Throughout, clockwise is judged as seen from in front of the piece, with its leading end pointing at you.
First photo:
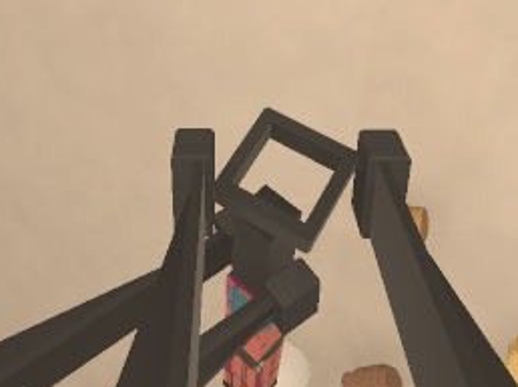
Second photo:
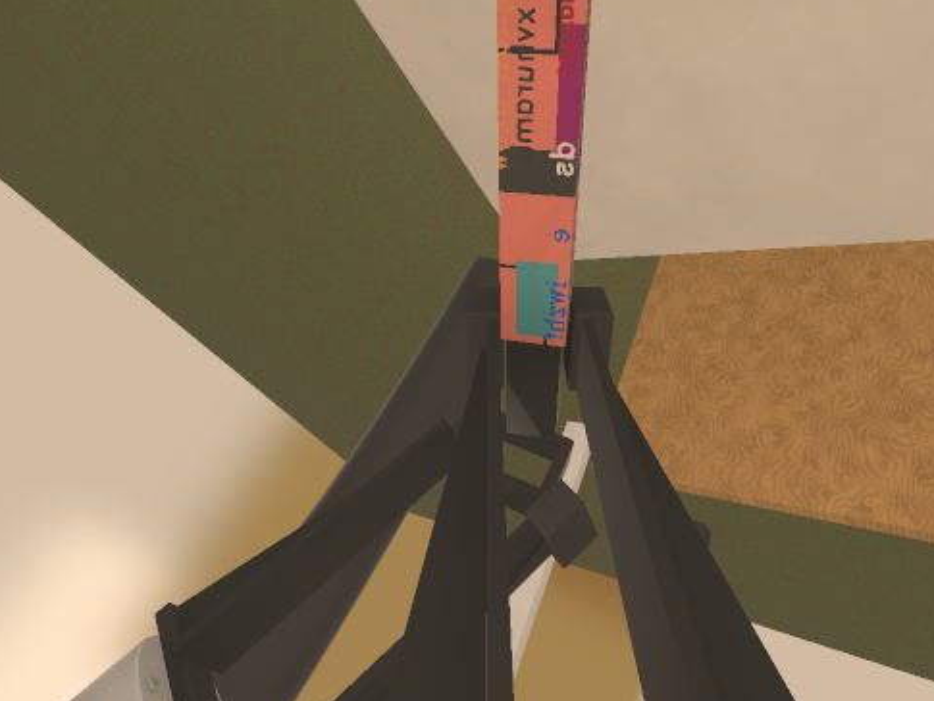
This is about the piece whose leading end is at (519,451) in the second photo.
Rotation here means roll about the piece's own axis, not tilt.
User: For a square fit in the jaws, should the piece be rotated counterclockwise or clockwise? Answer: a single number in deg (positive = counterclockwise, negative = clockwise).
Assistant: -31
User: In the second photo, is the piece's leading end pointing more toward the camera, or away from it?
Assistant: Toward
